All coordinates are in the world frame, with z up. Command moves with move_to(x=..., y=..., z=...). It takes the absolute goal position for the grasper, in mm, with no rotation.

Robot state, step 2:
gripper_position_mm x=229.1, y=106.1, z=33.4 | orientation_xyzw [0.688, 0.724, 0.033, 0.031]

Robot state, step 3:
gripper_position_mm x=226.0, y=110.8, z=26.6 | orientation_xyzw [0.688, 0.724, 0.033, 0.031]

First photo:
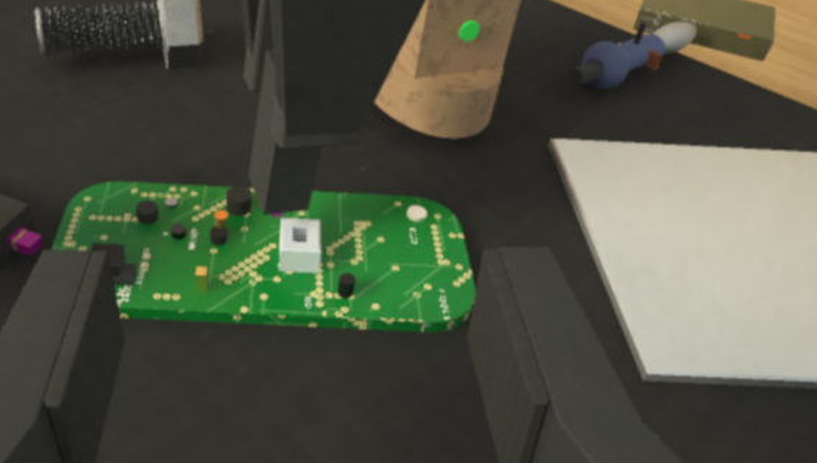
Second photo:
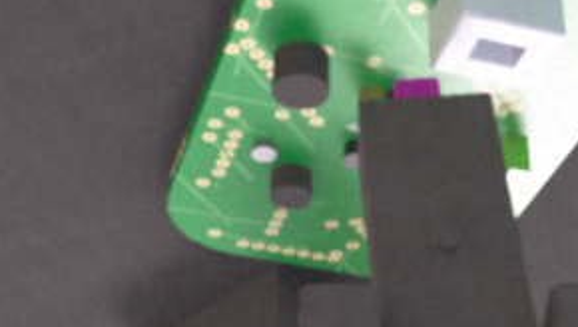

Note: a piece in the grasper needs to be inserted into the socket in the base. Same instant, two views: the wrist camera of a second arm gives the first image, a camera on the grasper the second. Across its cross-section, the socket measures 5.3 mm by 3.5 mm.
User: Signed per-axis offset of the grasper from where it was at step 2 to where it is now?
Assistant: x=-3.1, y=4.7, z=-6.8

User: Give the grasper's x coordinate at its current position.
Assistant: 226.0 mm

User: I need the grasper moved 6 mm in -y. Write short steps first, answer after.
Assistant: Now at x=226.0, y=110.8, z=26.6
Move by x=0.0, y=-6.0, z=0.0
x: 226.0 + 0.0 = 226.0
y: 110.8 - 6.0 = 104.8
z: 26.6 + 0.0 = 26.6
=> move_to(x=226.0, y=104.8, z=26.6)
